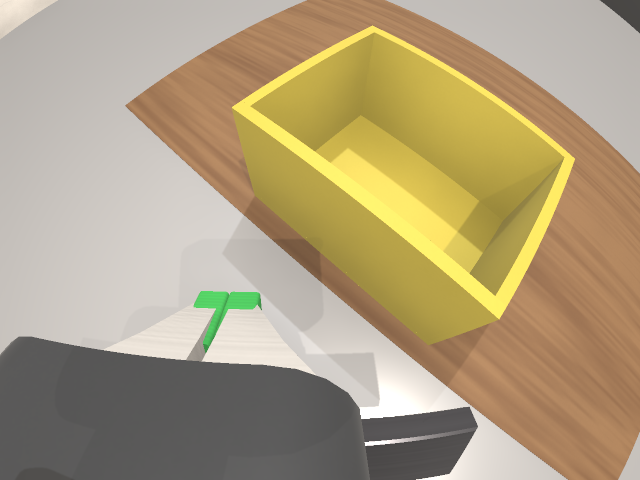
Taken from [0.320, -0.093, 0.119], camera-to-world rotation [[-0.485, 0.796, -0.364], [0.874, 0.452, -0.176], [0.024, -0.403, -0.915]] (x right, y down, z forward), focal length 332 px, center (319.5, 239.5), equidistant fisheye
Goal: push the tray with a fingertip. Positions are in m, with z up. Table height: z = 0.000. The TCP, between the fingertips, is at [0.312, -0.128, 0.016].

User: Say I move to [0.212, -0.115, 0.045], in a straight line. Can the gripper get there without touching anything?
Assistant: No

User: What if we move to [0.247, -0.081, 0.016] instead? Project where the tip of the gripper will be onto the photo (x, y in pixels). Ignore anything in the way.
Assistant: [435, 212]

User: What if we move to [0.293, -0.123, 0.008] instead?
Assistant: [274, 268]

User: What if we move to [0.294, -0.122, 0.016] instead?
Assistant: [273, 264]
